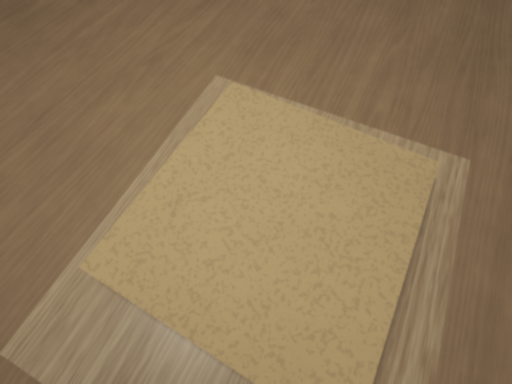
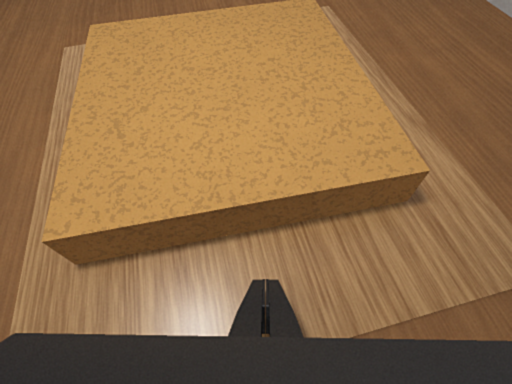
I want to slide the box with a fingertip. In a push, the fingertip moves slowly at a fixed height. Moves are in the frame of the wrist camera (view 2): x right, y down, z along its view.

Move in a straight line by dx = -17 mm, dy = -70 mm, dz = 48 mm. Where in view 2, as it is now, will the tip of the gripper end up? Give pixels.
(238, 165)

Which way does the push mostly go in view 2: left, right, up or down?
up

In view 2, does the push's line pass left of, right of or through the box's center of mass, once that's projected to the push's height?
Through it

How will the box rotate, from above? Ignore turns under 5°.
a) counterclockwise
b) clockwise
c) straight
c

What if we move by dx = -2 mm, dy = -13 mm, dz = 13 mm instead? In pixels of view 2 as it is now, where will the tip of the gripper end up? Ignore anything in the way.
(261, 259)

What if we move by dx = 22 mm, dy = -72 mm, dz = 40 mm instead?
(296, 161)
